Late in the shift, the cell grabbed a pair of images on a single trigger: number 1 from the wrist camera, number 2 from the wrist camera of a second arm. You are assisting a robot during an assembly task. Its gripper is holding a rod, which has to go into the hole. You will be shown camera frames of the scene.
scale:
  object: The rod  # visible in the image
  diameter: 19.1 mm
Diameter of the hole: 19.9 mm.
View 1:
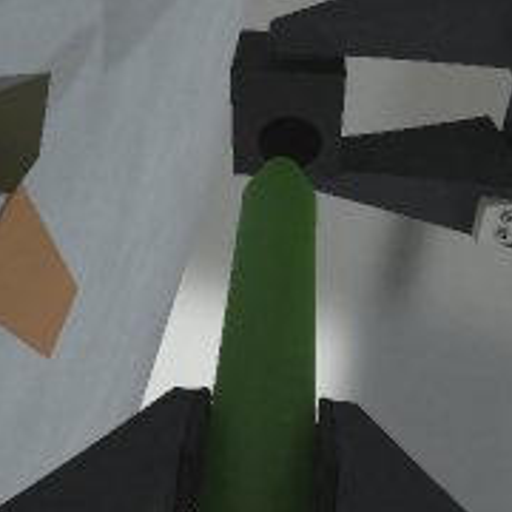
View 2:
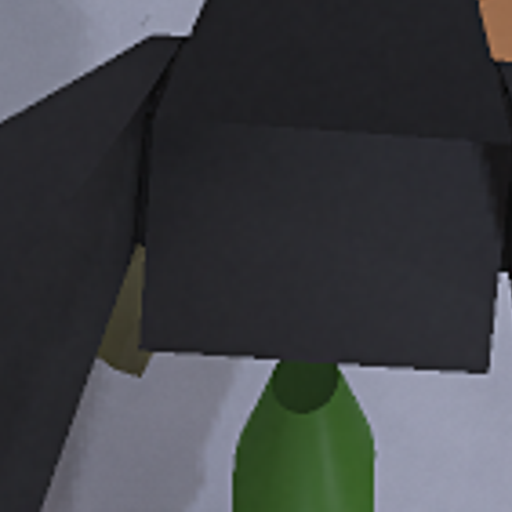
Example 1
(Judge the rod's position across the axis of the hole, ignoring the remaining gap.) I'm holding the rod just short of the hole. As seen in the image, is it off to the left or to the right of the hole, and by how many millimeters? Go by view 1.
To the left, 1.7 mm

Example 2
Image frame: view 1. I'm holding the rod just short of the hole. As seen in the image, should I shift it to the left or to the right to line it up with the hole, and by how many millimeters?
To the right, 1.7 mm

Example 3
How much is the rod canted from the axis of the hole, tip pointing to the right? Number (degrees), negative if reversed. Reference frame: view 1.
-1

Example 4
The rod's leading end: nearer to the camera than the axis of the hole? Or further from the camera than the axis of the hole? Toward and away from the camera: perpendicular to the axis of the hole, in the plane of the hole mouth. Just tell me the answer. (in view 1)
nearer

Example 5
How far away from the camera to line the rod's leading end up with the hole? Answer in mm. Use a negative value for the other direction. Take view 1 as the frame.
6.3

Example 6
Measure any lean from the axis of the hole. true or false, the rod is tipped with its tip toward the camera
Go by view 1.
true

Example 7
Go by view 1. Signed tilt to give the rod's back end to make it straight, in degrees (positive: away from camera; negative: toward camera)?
-4°
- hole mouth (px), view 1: [289, 143]
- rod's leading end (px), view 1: [281, 168]
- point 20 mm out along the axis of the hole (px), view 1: [286, 185]
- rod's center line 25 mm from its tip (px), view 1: [276, 240]
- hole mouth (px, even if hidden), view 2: [365, 247]
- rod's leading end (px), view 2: [305, 377]
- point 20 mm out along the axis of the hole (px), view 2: [352, 386]
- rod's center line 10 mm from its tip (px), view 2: [304, 445]
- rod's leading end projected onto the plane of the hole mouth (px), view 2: [317, 234]
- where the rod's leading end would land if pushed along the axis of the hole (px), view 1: [285, 126]
